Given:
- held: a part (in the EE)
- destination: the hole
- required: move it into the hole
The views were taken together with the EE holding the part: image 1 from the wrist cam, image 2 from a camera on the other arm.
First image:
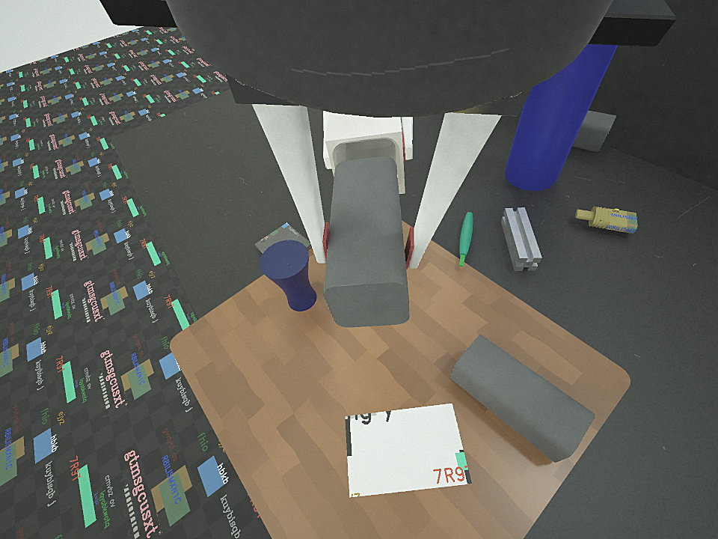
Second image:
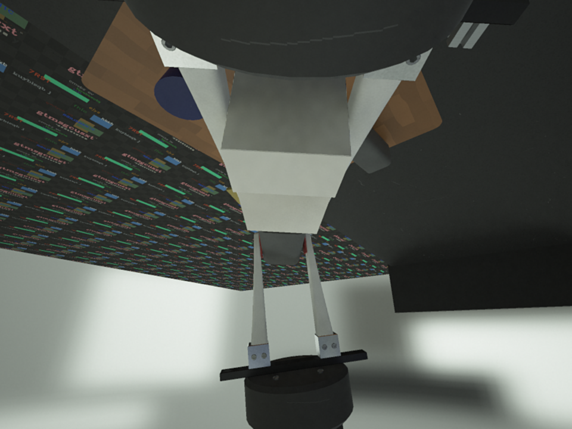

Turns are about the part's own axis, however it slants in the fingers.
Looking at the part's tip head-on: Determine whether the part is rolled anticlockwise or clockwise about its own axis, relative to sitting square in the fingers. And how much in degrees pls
9 degrees clockwise

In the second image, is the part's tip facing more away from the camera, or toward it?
toward

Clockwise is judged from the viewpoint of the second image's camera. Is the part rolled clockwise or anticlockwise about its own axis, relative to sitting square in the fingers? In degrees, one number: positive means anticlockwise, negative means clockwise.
-9

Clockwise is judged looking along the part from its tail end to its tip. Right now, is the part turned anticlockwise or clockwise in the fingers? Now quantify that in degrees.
9 degrees anticlockwise

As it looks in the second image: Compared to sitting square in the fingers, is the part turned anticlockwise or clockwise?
clockwise
